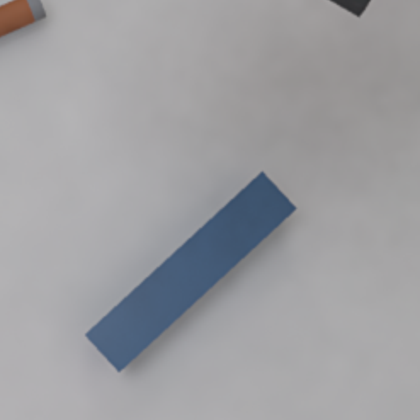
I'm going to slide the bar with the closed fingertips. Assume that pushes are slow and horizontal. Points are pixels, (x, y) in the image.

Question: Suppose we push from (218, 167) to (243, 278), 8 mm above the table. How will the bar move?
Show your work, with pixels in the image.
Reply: In the image, it goes mostly down.
The center of mass is at (188, 273).
The push's line passes right of the center of mass.
Pushing down, right of the center of mass, turns it clockwise.
Answer: It slides, and turns clockwise by about 45° (seen from above).
